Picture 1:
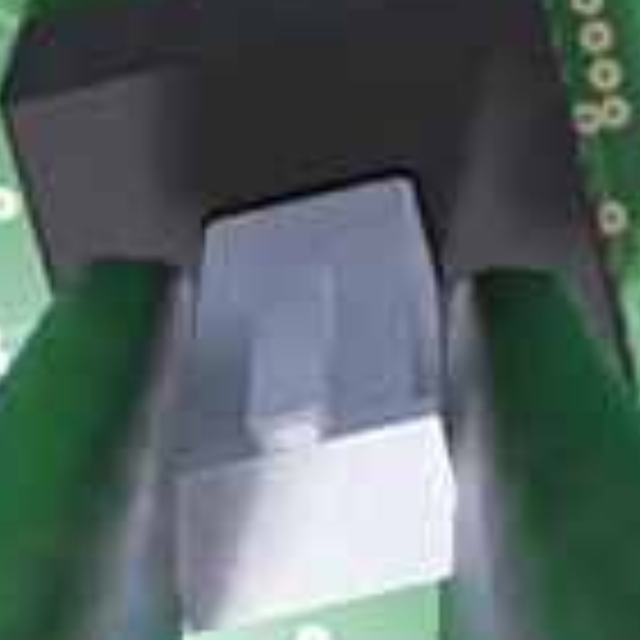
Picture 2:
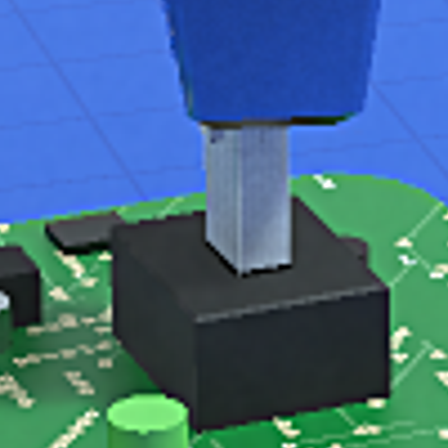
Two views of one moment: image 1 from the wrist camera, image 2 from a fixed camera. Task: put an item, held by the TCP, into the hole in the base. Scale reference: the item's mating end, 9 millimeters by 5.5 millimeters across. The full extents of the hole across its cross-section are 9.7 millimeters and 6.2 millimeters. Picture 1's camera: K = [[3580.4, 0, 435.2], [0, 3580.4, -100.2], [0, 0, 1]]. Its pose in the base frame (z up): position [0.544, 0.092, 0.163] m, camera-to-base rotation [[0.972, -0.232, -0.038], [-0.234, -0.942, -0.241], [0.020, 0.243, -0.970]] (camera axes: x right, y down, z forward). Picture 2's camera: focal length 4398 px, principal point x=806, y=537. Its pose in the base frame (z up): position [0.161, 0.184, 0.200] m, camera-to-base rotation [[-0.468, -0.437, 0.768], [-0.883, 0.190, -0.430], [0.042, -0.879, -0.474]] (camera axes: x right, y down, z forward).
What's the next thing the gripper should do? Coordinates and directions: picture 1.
It's lined up and straight, so push it straight in.
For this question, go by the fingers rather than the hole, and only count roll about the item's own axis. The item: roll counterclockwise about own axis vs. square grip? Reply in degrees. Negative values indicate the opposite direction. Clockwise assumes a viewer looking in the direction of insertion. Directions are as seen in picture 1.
16
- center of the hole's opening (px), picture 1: x=322, y=254
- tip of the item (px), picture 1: x=322, y=256
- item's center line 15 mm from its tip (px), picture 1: x=317, y=386
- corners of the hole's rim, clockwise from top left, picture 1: x=195, y=214, x=414, y=162, x=448, y=294, x=231, y=345
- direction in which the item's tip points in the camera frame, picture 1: [-0.02, -0.24, 0.97]
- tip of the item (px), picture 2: x=248, y=252
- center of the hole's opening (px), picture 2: x=248, y=253
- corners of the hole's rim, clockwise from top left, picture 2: x=200, y=239, x=259, y=229, x=296, y=267, x=236, y=278
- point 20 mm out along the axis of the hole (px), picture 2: x=244, y=63
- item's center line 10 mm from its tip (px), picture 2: x=246, y=158
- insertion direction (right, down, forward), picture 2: [-0.04, 0.88, 0.47]
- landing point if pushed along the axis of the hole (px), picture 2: x=248, y=253
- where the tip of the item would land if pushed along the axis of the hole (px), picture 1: x=322, y=254
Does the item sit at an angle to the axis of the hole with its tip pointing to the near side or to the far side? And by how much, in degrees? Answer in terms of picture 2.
0°
